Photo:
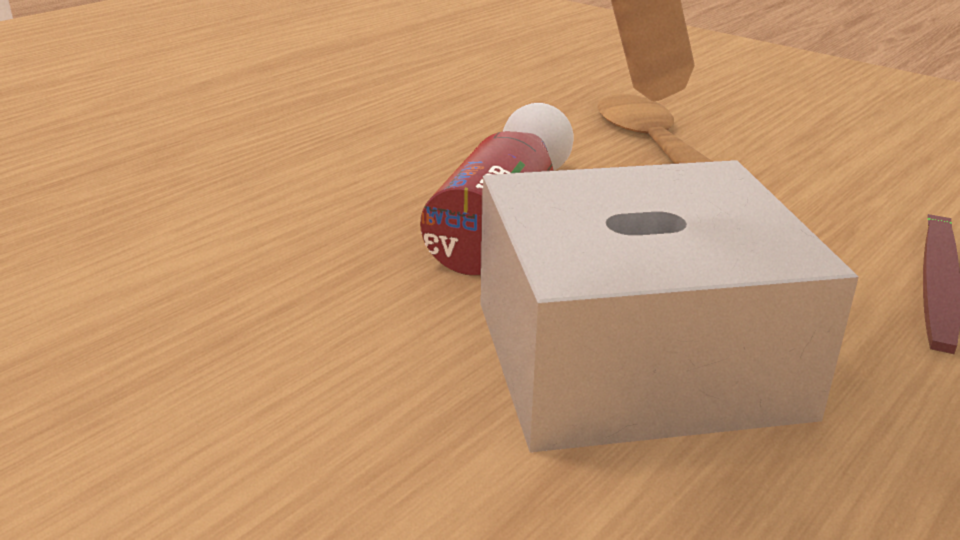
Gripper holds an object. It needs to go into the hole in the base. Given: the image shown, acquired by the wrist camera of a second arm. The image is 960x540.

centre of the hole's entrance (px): (646, 223)
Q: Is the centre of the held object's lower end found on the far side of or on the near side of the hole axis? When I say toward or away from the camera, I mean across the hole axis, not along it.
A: far side
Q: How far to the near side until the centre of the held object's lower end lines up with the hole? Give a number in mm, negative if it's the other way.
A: +5.1
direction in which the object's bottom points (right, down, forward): [0.32, 0.80, 0.51]
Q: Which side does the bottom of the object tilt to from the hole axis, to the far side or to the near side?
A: far side
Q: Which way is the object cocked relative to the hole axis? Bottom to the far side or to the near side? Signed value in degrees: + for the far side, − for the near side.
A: +7
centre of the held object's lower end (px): (667, 92)
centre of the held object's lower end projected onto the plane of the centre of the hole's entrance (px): (653, 213)
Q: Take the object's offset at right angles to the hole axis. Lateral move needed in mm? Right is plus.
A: -1.3 mm
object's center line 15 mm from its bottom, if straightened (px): (676, 22)
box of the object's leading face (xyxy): [649, 83, 686, 101]
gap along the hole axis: 28.8 mm
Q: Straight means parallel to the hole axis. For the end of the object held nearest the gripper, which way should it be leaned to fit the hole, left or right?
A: right
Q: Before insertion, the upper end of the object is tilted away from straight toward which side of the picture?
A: Left
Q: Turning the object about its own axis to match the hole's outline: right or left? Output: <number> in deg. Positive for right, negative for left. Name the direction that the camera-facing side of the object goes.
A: -9
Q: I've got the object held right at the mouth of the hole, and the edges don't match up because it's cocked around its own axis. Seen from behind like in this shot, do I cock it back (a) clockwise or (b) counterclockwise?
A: a
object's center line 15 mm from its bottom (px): (652, 26)
